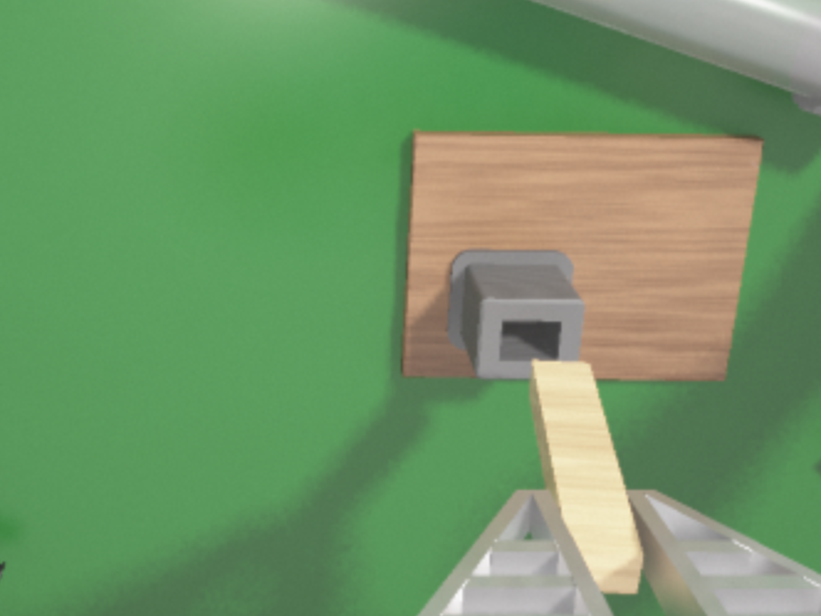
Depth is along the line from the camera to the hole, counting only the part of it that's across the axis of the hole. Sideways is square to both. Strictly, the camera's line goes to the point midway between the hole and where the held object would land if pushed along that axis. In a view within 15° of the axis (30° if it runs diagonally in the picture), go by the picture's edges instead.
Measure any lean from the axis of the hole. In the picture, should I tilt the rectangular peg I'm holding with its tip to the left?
Yes

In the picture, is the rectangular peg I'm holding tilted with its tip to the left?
No

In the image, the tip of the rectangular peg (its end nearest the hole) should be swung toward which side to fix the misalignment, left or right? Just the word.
left

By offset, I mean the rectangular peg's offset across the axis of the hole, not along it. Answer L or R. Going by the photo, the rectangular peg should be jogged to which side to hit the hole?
L

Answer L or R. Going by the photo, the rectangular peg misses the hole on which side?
R

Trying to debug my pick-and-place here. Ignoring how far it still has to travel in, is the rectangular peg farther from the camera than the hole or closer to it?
Farther

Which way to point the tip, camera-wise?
Away from the camera.
